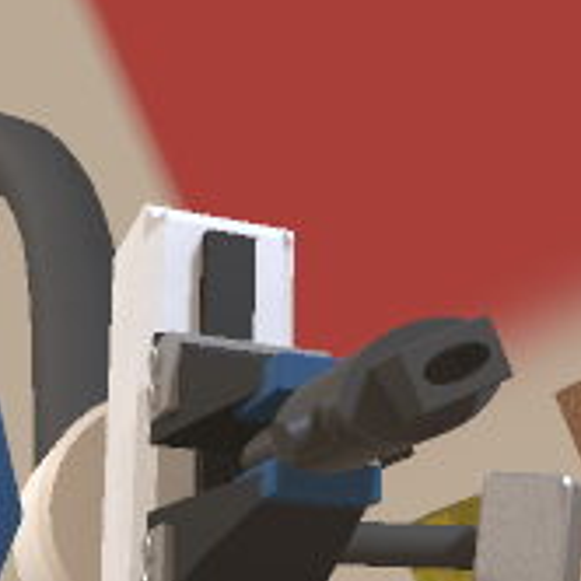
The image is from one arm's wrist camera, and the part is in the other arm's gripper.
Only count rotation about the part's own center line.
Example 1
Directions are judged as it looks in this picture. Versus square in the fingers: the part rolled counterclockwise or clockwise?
counterclockwise

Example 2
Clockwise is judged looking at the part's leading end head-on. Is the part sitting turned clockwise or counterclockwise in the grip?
counterclockwise
